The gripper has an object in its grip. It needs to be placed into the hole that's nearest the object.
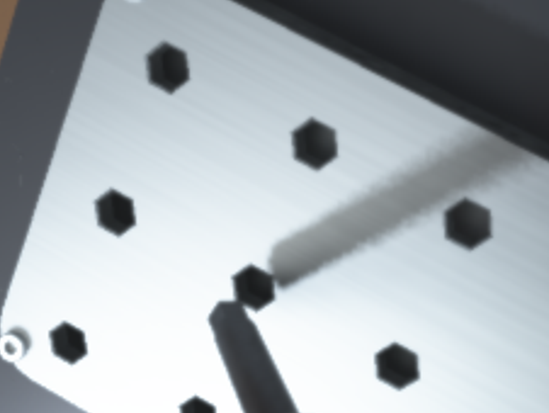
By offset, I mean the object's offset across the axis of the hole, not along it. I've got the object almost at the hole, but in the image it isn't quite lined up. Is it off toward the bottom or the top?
bottom
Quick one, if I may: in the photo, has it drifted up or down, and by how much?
Down, 3.6 mm
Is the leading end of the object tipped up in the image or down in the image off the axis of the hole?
up
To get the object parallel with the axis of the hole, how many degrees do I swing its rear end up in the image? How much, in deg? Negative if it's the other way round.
4.1
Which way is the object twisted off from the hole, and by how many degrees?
Counterclockwise, 19.7°
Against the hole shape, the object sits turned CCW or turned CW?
CCW
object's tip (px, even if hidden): [228, 317]
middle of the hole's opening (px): [253, 288]
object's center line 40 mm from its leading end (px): [265, 400]
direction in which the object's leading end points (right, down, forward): [-0.26, -0.35, 0.90]
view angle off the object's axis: 22.2°
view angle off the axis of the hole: 26.9°
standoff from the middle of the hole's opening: 9.6 mm
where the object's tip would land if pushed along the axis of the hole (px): [246, 304]
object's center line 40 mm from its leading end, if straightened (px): [132, 383]
